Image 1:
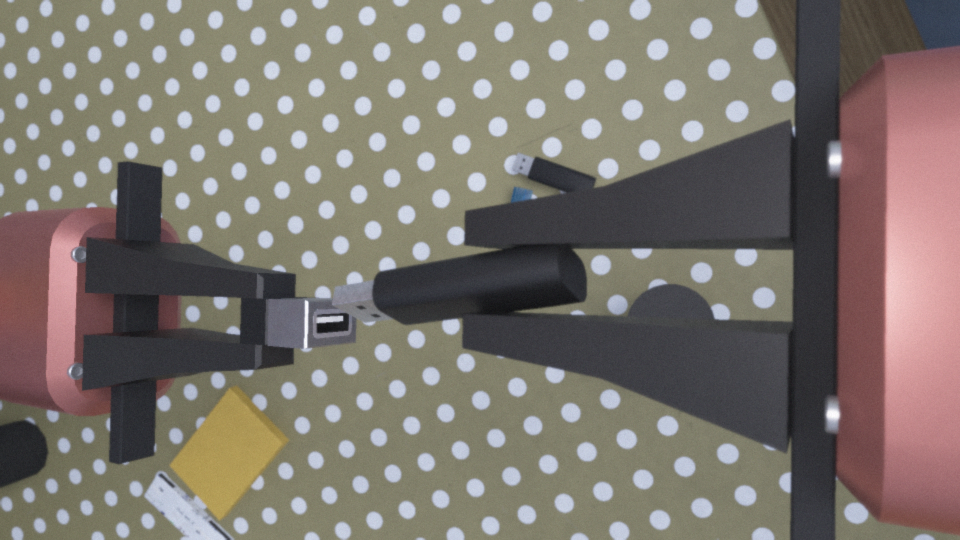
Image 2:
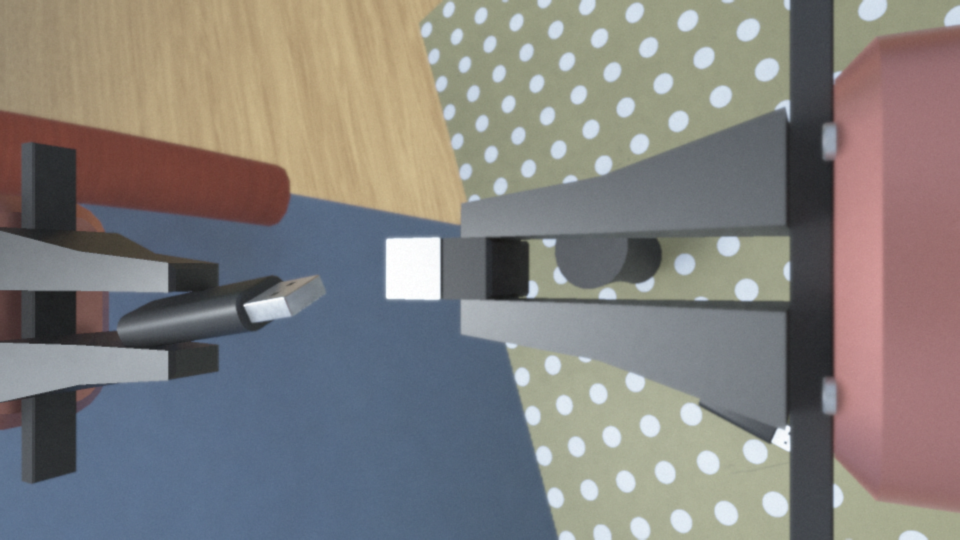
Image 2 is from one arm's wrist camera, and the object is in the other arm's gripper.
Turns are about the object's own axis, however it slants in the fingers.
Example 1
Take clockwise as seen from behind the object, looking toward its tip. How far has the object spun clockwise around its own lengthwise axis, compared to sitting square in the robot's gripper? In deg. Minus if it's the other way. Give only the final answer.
22

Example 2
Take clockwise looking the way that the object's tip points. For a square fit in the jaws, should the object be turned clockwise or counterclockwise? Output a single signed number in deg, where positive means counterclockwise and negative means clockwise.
22

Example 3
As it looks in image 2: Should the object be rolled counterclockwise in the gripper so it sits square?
no

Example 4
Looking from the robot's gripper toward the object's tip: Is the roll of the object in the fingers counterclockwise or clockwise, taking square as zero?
clockwise
